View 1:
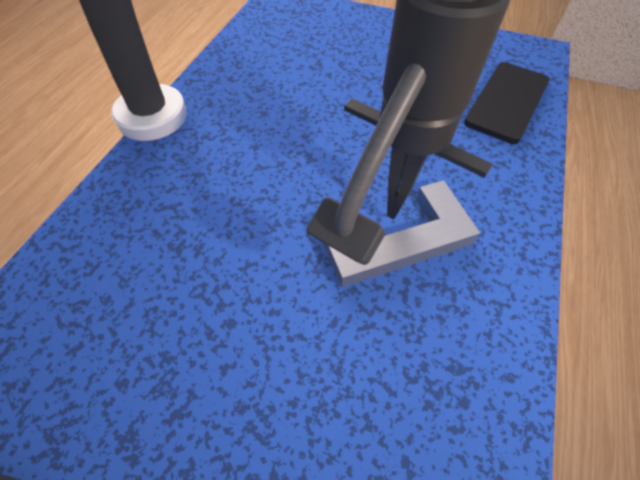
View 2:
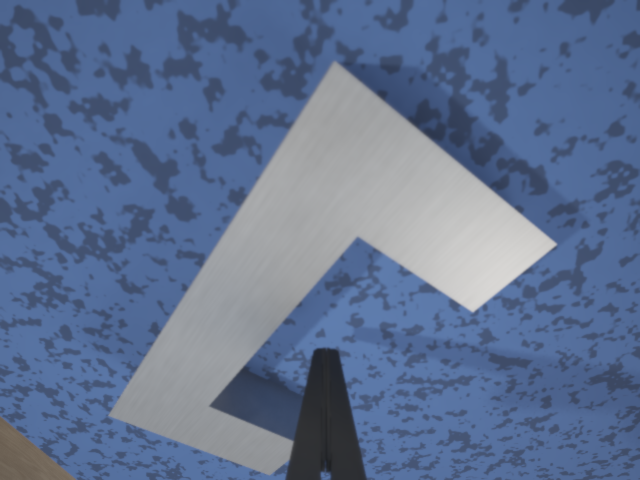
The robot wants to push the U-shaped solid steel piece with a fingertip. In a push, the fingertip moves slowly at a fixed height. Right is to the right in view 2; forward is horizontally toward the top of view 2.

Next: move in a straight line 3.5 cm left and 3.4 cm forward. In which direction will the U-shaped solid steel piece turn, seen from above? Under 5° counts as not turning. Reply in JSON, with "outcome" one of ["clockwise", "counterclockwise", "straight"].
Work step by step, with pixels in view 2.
The push goes from (325, 353) to (215, 275).
In view 2, it goes mostly left.
The center of mass is at (272, 312). Projected to the push's height, it's at (271, 318).
The push's line passes through the center of mass.
Pushing left, through the center of mass, slides it with almost no turn.
Answer: {"outcome": "straight"}

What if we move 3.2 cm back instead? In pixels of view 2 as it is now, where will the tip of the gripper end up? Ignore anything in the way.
(325, 407)

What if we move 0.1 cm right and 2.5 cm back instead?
(327, 397)
